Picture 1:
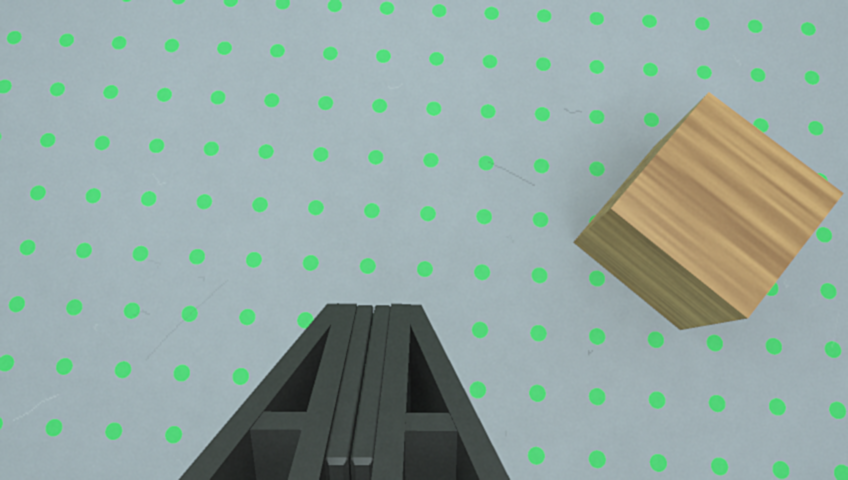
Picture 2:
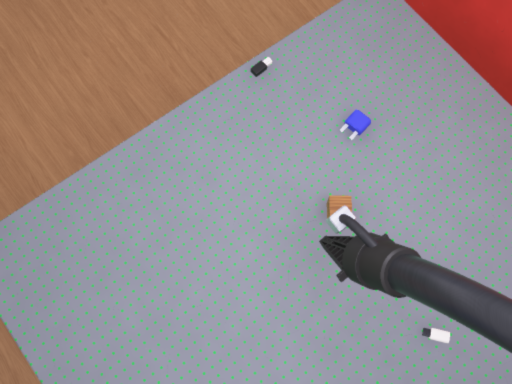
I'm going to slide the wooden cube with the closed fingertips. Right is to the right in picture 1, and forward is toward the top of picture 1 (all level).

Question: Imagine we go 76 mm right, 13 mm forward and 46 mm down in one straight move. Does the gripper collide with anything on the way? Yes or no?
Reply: Yes
